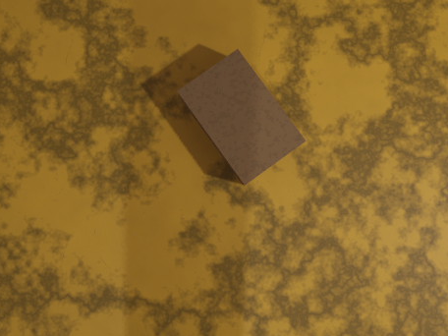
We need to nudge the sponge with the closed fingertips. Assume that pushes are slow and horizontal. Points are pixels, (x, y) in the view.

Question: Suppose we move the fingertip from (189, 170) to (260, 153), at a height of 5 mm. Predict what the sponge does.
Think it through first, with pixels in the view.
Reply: In the view, it goes mostly right.
The center of mass is at (240, 118).
The push's line passes below the center of mass.
Pushing right, below the center of mass, turns it counterclockwise.
Answer: It slides, and turns counterclockwise by about 35° (seen from above).
